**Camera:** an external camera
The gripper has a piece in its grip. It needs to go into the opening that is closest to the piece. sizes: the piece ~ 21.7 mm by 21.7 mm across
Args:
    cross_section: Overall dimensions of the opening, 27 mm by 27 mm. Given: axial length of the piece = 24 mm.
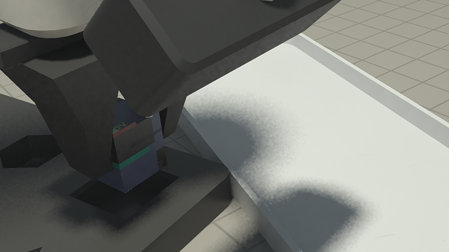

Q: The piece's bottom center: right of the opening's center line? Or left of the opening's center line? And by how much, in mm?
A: right, 2.2 mm
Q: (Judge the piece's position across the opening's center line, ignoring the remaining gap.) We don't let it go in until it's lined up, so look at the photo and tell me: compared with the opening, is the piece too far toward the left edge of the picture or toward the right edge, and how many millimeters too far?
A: Toward the right edge, 2.2 mm
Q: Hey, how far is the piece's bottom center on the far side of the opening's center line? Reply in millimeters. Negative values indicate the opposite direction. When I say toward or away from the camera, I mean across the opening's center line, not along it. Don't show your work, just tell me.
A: 0.8
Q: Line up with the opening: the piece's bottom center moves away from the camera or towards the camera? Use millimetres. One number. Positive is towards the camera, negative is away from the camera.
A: 0.8
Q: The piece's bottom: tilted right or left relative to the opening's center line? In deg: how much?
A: 0°
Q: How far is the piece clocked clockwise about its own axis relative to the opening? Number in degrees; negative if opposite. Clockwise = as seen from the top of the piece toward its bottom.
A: 4
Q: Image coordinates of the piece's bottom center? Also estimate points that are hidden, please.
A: (127, 171)
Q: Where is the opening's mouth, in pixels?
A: (124, 186)
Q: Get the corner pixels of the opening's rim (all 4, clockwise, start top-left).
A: (74, 194), (123, 160), (174, 177), (125, 216)
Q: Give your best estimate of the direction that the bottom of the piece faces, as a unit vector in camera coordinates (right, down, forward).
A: [0.09, 0.87, 0.49]
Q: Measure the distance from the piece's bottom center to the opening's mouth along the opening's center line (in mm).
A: 5.6 mm
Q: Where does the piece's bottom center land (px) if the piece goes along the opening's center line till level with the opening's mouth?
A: (130, 183)
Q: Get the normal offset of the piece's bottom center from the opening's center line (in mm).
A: 2.3 mm
